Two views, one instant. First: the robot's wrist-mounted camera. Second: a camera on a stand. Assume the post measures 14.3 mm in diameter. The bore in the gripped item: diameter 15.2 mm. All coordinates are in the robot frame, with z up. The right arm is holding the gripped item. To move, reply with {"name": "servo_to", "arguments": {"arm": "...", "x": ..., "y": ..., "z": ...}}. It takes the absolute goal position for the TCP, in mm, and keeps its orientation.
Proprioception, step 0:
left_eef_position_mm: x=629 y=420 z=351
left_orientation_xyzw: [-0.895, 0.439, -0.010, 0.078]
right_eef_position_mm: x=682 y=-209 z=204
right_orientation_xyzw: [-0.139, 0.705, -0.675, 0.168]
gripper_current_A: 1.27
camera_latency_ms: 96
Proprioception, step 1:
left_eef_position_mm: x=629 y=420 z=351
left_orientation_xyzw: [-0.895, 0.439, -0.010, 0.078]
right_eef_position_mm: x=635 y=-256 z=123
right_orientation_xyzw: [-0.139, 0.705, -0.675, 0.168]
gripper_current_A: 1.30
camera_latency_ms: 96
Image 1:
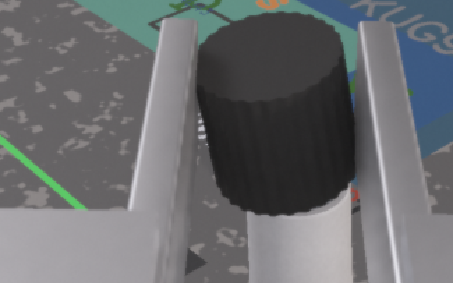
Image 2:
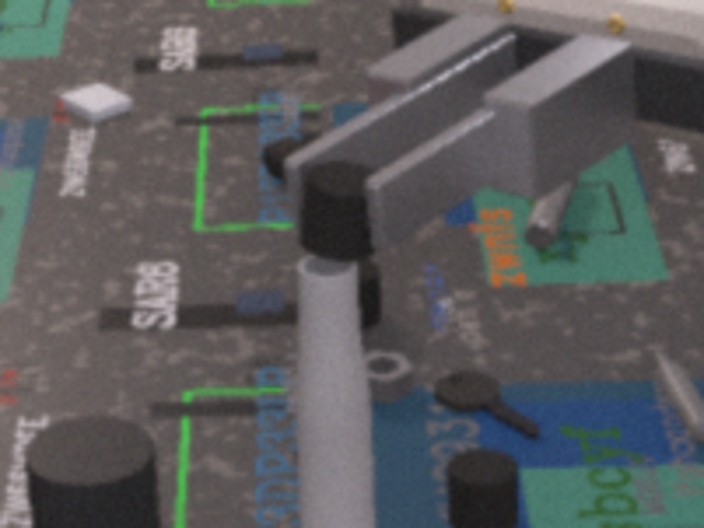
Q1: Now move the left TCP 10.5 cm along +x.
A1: {"name": "servo_to", "arguments": {"arm": "left", "x": 734, "y": 420, "z": 351}}
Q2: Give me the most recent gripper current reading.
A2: 1.30 A
